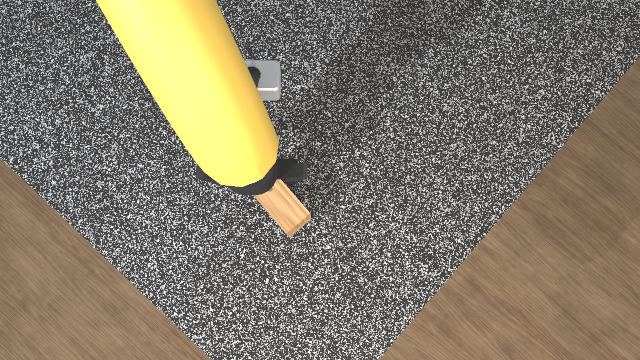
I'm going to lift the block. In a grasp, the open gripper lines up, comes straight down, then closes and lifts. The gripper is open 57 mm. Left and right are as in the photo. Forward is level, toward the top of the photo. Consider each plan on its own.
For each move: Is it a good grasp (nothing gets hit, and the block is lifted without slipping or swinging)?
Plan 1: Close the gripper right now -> No
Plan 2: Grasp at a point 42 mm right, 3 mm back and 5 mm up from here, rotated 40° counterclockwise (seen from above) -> No
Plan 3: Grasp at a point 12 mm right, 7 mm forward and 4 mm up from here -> No
